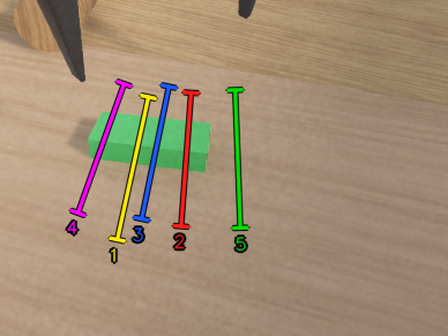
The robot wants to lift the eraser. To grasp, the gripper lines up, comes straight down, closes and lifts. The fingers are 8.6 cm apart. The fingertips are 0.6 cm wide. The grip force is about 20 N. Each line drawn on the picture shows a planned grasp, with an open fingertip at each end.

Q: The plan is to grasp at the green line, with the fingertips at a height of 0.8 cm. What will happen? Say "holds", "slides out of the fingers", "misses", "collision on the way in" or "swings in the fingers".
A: misses
